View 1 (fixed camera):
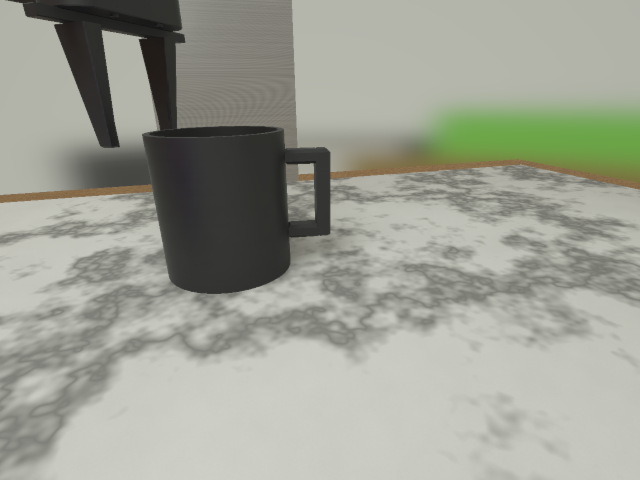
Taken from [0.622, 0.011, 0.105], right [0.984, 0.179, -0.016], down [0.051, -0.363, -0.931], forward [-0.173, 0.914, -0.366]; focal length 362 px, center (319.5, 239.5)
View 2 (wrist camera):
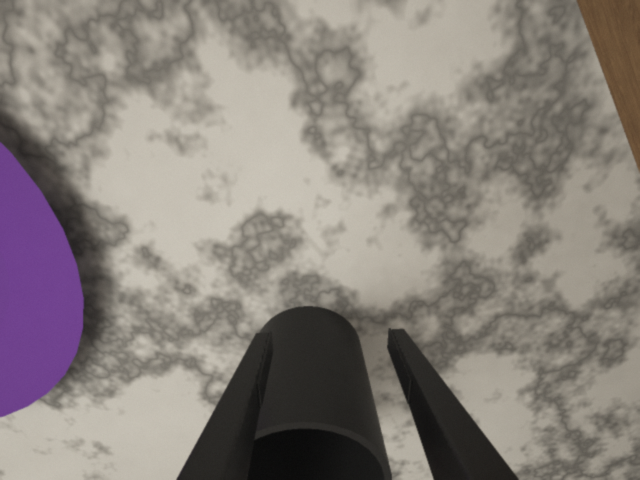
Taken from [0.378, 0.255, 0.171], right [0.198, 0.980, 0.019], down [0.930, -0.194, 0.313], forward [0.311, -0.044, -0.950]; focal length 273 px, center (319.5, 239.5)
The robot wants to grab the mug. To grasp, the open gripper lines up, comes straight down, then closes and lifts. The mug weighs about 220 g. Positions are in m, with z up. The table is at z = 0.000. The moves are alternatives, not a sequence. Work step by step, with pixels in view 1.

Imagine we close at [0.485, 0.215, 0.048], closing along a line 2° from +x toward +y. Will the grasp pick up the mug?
Open fingertips: [134, 195] and [202, 196]
Their height above the table: 0.048 m
Way in: clear.
The fingers overlap it by 0.039 m from their tips.
Width at the pads: 0.004 m
Once gripped, the pads press on it head-on.
Weight: about 220 g
Center of mass: [235, 211], 0.044 m horizontally from the middle of where it's gripped
The pads can hold that.
Answer: Yes

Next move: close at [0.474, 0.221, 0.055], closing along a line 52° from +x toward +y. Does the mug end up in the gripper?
Open fingertips: [116, 189] and [191, 177]
Their height above the table: 0.055 m
Way in: a finger hits the mug at [185, 128].
Answer: No.

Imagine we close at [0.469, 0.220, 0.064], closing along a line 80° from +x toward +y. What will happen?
Open fingertips: [114, 175] and [171, 162]
Their height above the table: 0.064 m
Way in: clear.
Between the pads: nothing. They close 0.006 m to the side of it.
Answer: The fingers miss it, and close on air.

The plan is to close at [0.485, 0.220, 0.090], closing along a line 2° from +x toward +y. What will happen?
Open fingertips: [125, 127] and [196, 126]
Their height above the table: 0.090 m
Way in: clear.
Between the pads: nothing. They close 0.002 m short of it.
Answer: The fingers miss it, and close on air.

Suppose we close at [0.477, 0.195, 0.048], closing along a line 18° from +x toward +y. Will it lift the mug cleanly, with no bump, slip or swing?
Open fingertips: [95, 206] and [178, 202]
Their height above the table: 0.048 m
Way in: clear.
The fingers overlap it by 0.040 m from their tips.
Width at the pads: 0.004 m
Once gripped, the pads press on it head-on.
Weight: about 220 g
Center of mass: [235, 211], 0.044 m horizontally from the middle of where it's gripped
The pads can hold that.
Answer: Yes

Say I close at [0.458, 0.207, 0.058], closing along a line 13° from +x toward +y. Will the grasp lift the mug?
Open fingertips: [80, 183] and [157, 181]
Their height above the table: 0.058 m
Way in: a finger hits the mug at [146, 134].
Answer: No
